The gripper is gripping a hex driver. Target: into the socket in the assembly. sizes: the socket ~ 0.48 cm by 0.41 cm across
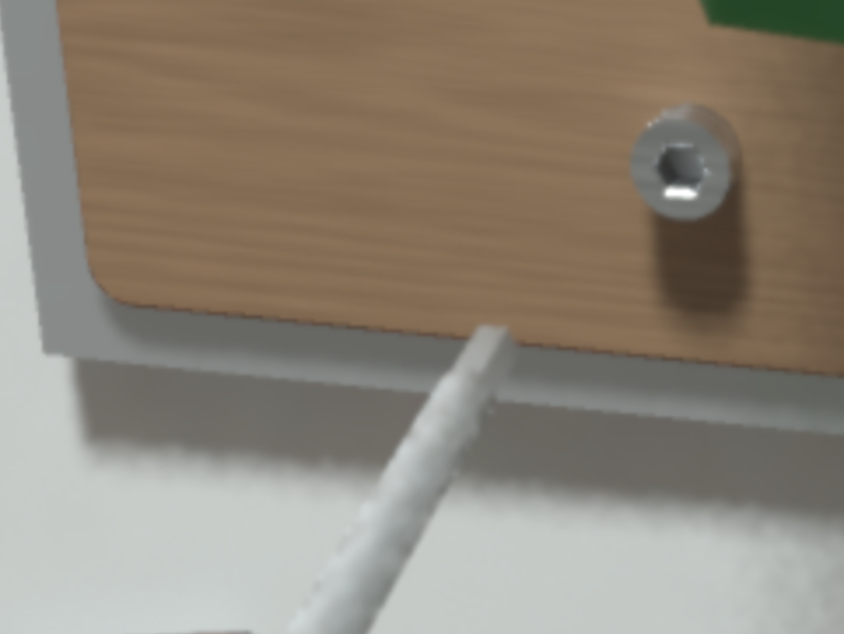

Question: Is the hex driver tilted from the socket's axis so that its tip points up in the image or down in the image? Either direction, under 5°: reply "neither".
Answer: neither
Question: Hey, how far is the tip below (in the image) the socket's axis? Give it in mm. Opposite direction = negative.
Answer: -2.5
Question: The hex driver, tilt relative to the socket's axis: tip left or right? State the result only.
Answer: Left
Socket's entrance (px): (680, 169)
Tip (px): (494, 348)
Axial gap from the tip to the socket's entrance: 59.2 mm
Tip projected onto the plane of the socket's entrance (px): (679, 142)
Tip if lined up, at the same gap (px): (496, 380)
